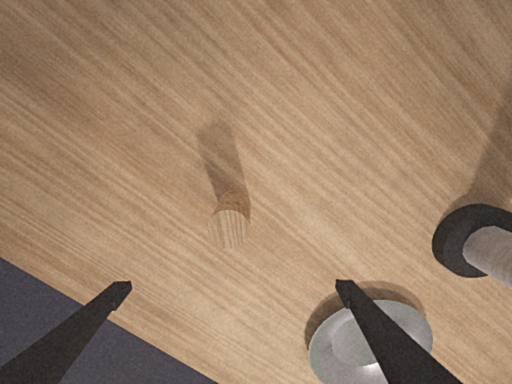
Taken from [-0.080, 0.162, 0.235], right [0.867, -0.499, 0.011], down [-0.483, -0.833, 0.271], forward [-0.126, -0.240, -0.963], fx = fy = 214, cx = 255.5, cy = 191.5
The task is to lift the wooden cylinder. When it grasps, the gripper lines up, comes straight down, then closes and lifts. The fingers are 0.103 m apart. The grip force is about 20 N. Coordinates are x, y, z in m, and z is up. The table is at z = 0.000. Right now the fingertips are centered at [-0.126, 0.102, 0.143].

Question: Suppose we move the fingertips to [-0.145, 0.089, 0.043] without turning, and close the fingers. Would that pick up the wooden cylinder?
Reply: No.
